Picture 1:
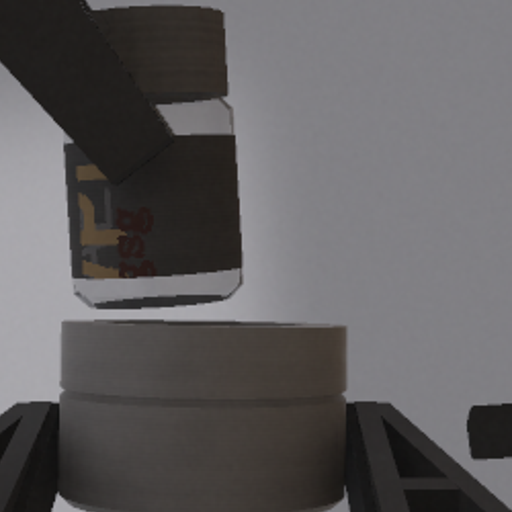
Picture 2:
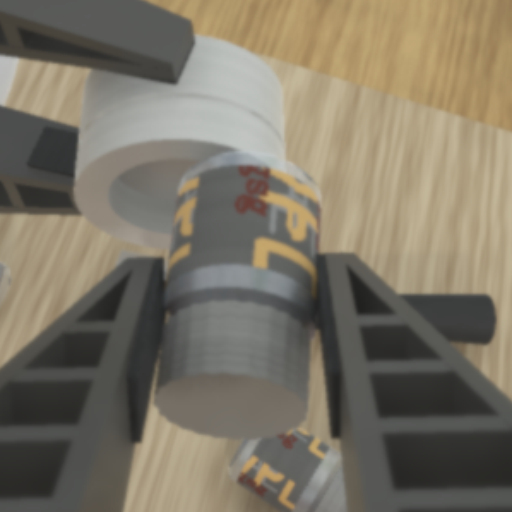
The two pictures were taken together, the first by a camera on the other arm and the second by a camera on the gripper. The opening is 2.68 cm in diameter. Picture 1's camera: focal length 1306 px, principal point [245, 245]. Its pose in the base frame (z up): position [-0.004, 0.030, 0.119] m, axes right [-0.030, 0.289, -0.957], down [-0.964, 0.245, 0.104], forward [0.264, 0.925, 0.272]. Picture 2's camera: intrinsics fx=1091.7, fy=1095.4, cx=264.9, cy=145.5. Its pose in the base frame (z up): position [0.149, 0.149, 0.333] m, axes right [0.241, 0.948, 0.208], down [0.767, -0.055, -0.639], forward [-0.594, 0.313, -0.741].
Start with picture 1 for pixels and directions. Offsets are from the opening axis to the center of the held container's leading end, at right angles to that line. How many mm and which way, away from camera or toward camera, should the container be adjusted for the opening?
14 mm toward the camera.

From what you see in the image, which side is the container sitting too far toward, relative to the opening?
The left

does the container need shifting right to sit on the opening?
yes

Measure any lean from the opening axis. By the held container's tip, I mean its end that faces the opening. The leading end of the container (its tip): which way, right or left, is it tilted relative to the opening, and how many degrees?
Right, 4°

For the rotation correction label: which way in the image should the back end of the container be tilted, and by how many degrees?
Right, 4°

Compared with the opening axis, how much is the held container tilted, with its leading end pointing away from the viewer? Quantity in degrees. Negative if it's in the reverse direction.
4

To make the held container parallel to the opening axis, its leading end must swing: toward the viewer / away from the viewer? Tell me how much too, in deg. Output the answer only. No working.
toward, 4°
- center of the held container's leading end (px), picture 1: [159, 301]
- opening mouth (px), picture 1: [204, 323]
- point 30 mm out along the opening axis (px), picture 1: [208, 105]
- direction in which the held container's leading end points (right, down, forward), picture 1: [0.06, 1.00, 0.04]
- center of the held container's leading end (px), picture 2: [250, 187]
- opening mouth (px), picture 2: [180, 199]
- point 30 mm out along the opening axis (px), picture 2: [175, 350]
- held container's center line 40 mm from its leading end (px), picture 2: [231, 397]
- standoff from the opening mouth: 3 mm
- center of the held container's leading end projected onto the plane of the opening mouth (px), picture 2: [250, 174]
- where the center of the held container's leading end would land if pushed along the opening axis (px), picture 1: [159, 320]

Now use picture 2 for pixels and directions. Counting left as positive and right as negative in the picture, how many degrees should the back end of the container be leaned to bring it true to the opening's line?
-5°

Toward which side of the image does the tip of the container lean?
Right
